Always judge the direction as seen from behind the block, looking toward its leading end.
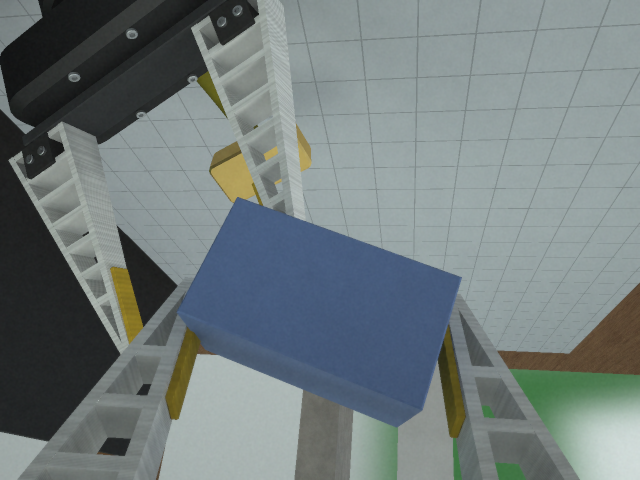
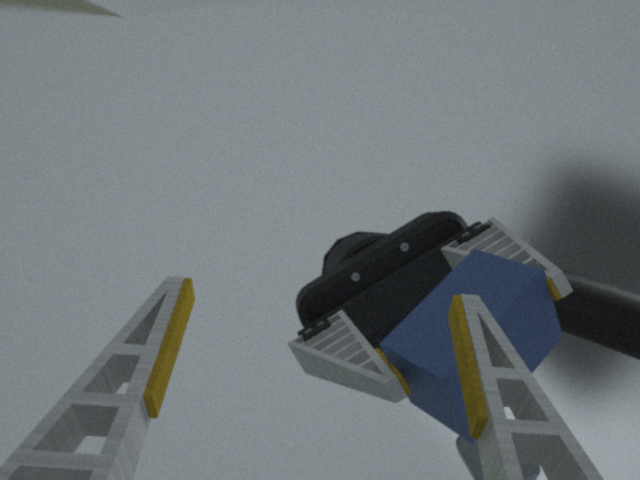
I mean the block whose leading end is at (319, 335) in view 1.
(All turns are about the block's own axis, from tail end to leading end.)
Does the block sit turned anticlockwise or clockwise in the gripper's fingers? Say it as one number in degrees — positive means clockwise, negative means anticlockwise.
+18
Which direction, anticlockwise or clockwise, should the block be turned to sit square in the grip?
anticlockwise
